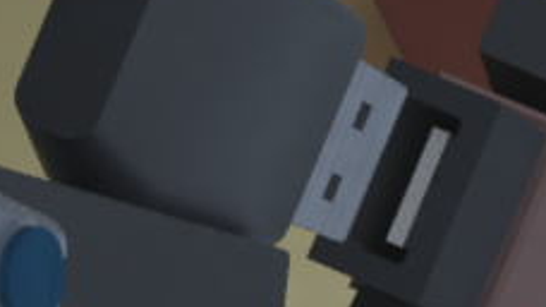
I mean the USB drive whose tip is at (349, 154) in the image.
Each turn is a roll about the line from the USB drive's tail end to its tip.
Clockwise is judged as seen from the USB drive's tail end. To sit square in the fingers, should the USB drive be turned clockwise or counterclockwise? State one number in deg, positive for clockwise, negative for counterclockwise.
-16
